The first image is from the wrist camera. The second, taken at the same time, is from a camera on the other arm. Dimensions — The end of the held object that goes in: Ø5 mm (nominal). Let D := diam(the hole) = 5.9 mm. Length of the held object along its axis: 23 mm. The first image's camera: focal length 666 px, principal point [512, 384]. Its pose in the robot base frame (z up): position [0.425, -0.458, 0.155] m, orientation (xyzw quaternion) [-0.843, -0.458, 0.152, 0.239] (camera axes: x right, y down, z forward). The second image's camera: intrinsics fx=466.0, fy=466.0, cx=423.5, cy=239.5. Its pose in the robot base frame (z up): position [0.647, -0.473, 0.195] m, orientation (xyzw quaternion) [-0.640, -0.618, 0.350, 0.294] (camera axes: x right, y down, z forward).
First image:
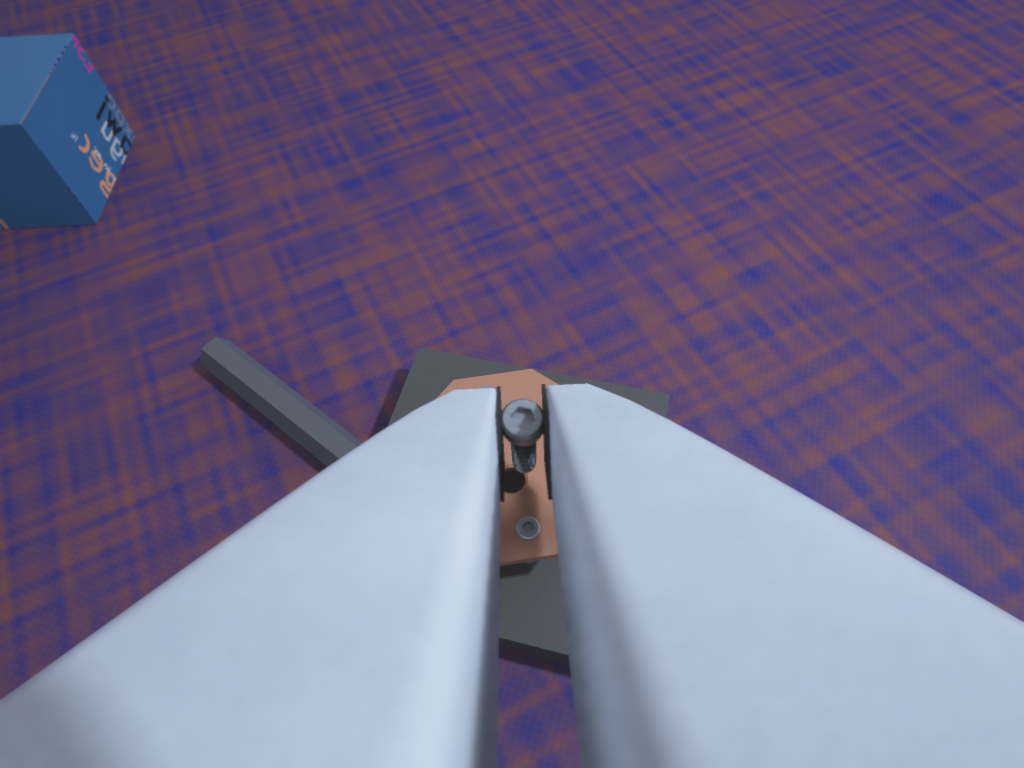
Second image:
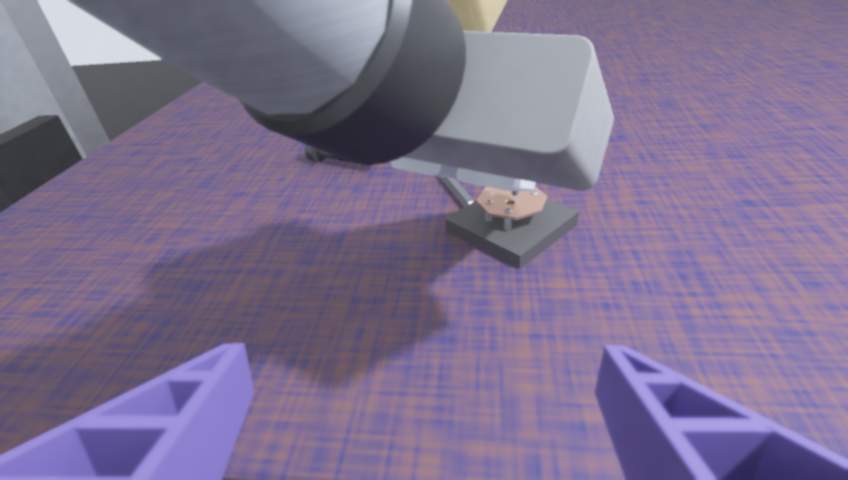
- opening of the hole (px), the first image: [511, 478]
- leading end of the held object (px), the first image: [524, 462]
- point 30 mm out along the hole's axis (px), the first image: [505, 406]
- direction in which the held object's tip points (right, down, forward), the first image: [0.03, 0.43, 0.90]
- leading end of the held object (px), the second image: [515, 193]
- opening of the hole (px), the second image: [510, 201]
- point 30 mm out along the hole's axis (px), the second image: [511, 162]
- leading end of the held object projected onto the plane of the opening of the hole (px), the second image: [514, 202]
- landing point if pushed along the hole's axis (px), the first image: [525, 476]

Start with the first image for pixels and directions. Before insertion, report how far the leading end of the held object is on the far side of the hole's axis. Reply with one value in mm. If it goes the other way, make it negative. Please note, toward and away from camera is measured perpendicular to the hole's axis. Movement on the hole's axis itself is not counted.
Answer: 0.4

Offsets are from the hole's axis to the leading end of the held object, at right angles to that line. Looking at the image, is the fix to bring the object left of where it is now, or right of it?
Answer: The fix is to bring it left.

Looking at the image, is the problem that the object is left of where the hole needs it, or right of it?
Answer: It's right of it.

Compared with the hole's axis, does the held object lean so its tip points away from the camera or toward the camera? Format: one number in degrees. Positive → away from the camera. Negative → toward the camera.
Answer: 7
